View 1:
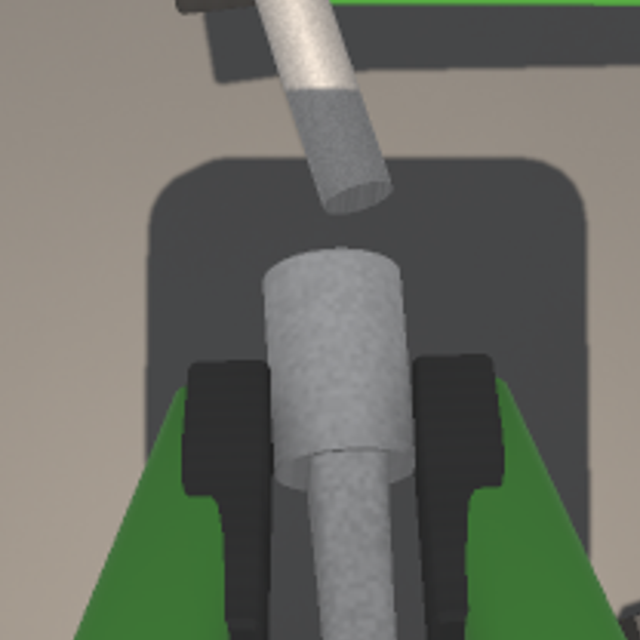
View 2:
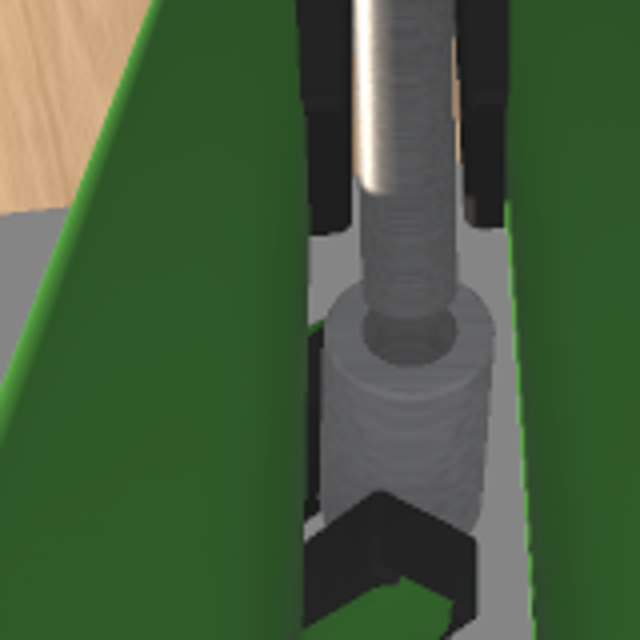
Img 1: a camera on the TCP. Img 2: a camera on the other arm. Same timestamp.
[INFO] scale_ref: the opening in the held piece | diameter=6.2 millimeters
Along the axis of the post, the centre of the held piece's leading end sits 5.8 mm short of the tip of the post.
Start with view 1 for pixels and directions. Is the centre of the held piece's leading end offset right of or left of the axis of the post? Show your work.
Leading end at x=331, y=274, post at x=358, y=198
Gap along the axis ≈ 5.8 mm
Pushed straight on, it lands at x=310, y=210
Its miss has a component of 49.1 px left
Scale that way ≈ 12.18 px/mm
Offset = 49.1 / 12.18 = 4.0 mm
Final answer: left
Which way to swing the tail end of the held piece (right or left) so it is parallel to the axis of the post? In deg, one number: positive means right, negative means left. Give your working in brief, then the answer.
Leading end at x=331, y=274
30 mm back along its center line: x=358, y=638
If it were straight, that would be at x=446, y=626
The difference has a component of 86.0 px left
At about 13.13 px/mm, that's 86.0 / 13.13 = 6.5 mm
Its tail end leans asin(6.5 / 30) = 13° that way, so its leading end points right
Final answer: 13
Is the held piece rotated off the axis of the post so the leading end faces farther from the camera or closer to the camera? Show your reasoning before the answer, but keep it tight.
If it were straight, the held piece would be seen about 72° from end-on
It's seen about 67° from end-on
Its tail end leans 72 - 67 = 5° closer to the camera, so its leading end points farther from the camera
Final answer: farther
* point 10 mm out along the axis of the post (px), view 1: x=395, y=308
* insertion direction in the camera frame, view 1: [-0.31, -0.90, 0.31]
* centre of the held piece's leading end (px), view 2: x=409, y=329
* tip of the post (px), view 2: x=409, y=290
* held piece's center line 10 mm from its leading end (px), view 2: x=404, y=432
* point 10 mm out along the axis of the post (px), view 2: x=412, y=422
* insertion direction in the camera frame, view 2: [0.01, -0.93, -0.38]
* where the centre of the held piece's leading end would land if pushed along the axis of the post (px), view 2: x=408, y=253
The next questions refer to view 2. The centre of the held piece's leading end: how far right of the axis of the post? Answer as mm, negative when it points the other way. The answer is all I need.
-0.1
